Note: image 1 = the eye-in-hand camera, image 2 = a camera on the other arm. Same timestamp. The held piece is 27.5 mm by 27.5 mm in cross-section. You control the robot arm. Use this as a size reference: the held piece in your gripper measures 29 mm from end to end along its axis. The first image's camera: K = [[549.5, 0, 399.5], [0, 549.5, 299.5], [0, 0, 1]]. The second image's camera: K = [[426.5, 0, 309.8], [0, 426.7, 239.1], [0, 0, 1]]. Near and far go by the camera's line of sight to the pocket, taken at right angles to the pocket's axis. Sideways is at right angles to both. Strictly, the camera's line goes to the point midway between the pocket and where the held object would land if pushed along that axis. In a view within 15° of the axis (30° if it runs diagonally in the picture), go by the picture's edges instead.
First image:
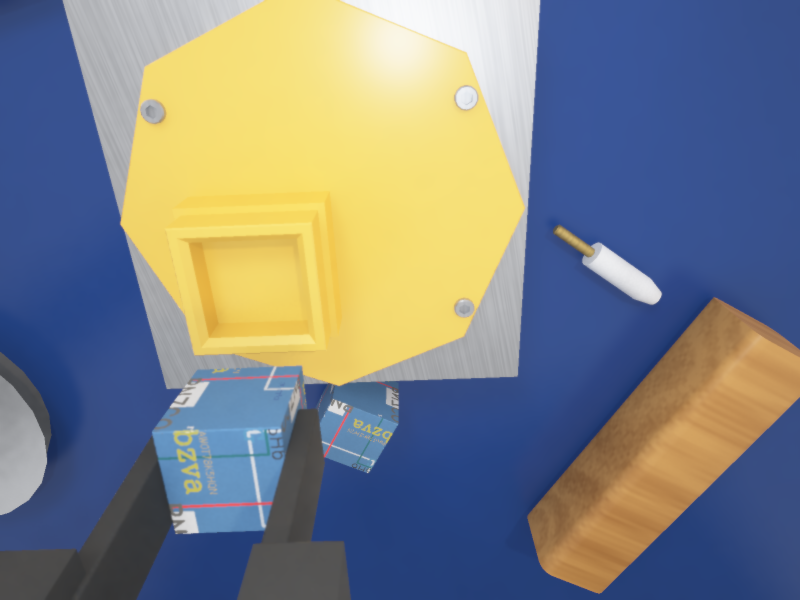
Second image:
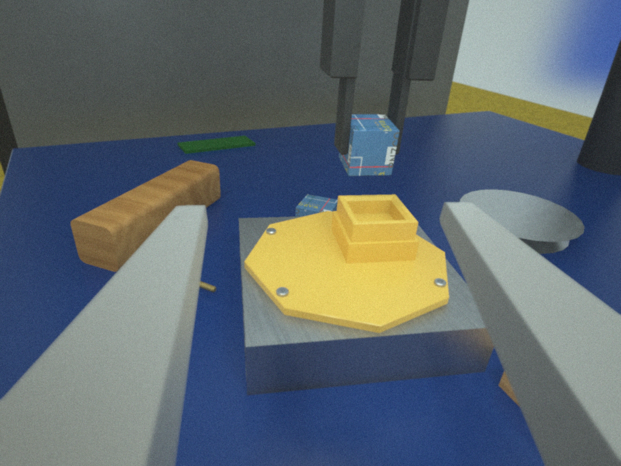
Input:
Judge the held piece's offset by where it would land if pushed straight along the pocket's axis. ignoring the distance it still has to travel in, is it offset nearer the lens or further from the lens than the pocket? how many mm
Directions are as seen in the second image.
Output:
further from the lens, 26 mm
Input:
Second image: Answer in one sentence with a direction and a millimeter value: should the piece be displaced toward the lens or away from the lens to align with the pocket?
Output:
It should be displaced 26 mm toward the lens.
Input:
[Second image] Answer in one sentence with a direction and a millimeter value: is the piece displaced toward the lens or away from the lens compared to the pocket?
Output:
It is displaced 26 mm away from the lens.
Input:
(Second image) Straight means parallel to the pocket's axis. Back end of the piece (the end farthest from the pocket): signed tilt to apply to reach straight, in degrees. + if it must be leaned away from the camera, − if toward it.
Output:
5°
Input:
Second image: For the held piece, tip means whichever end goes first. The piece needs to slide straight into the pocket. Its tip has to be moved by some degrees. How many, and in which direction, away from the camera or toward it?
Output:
5 degrees, toward the camera.
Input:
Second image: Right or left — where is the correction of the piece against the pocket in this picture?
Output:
Right
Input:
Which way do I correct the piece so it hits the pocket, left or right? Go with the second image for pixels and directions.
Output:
right
